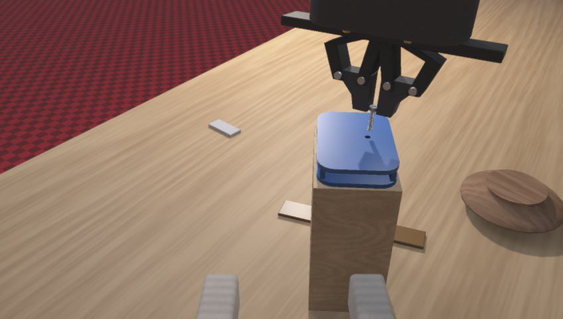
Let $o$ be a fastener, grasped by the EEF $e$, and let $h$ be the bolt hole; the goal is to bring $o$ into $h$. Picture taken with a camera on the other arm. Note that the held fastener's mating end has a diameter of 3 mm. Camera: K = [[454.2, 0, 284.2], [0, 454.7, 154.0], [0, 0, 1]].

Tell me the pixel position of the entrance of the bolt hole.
[367, 137]
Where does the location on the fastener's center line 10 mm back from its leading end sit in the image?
[372, 115]
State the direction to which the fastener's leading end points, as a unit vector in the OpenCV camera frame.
[-0.06, 0.85, 0.52]
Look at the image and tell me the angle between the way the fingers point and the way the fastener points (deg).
3
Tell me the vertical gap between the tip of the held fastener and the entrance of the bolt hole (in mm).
4.0
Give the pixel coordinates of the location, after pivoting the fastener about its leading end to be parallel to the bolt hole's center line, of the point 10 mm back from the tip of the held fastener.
[371, 115]
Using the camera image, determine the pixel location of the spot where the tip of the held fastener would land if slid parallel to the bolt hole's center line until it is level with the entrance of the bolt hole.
[369, 135]
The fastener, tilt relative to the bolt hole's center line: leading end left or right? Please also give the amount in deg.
3° left
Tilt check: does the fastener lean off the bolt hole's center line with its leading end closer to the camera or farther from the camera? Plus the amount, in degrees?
3° closer
